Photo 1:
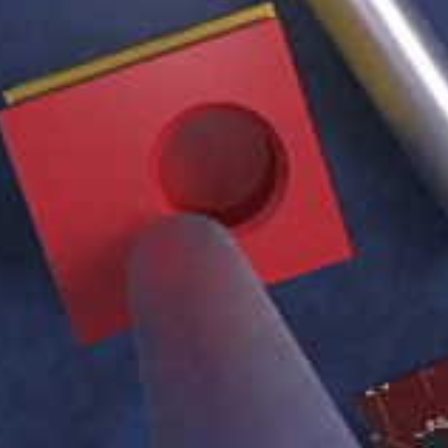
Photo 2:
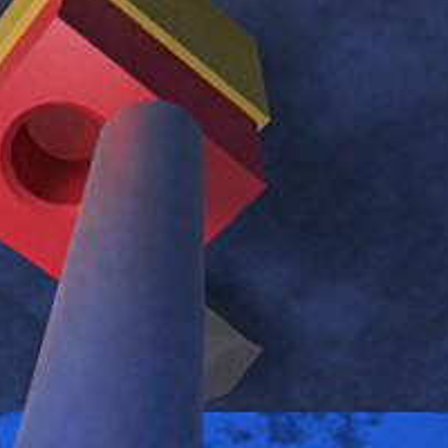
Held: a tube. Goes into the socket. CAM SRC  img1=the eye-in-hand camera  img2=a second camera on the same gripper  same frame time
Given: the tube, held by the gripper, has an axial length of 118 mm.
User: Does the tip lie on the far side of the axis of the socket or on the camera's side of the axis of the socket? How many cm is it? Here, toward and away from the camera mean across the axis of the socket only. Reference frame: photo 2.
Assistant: Camera's side, 0.58 cm
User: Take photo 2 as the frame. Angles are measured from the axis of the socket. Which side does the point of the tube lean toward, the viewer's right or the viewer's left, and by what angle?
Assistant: The viewer's right, 2°
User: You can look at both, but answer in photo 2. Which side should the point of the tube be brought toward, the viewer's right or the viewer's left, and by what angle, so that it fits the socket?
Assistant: The viewer's left, 2°
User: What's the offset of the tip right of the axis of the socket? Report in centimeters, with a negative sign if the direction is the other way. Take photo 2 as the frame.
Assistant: 1.54
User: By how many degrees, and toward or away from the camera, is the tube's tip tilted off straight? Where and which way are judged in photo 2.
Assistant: 3 degrees, away from the camera.
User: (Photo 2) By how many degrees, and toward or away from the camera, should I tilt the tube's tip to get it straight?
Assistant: 3 degrees, toward the camera.
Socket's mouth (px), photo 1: (218, 172)
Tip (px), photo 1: (184, 270)
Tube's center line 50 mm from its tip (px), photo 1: (217, 362)
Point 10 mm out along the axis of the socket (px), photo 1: (220, 181)
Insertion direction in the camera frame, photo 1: [0.00, -0.18, 0.98]
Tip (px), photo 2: (151, 152)
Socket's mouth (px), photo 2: (62, 162)
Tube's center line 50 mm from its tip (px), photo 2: (131, 294)
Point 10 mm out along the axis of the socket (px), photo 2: (56, 187)
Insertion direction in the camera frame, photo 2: [0.09, -0.58, 0.81]
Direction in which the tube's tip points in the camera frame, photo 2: [0.12, -0.52, 0.84]
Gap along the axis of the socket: 0.32 cm
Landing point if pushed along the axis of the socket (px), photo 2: (151, 144)
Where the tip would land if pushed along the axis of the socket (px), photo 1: (184, 266)
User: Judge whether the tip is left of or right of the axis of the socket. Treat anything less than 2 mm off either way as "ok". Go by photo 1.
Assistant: Left
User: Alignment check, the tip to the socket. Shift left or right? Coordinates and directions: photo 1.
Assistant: Right
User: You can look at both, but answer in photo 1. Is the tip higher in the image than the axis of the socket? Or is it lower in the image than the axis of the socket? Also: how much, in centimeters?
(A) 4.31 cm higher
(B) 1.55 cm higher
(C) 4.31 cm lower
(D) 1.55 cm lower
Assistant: D
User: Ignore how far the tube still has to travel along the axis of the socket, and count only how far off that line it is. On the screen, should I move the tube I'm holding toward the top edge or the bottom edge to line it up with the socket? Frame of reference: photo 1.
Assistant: top
